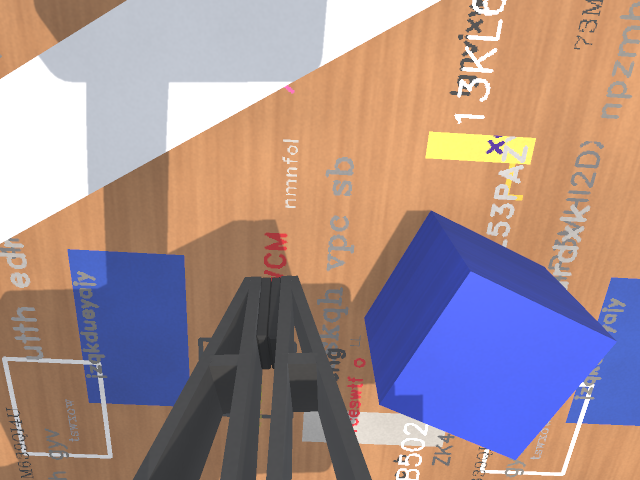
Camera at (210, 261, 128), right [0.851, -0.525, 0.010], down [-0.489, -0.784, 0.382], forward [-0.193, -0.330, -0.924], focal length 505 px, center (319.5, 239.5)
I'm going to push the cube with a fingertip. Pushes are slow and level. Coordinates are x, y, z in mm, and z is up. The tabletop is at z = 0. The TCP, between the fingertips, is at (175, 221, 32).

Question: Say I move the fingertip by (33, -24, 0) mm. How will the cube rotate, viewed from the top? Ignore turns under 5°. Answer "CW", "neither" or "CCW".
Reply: CW
